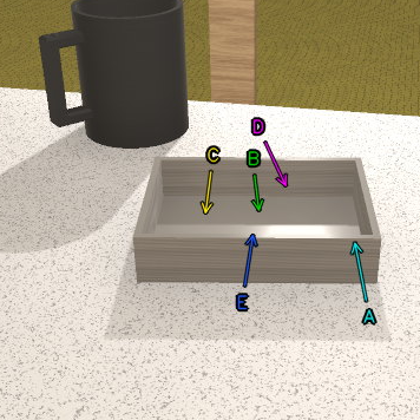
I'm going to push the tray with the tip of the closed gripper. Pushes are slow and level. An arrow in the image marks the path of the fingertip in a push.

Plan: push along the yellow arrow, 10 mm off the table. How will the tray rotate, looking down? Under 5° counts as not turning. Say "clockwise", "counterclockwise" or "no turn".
counterclockwise
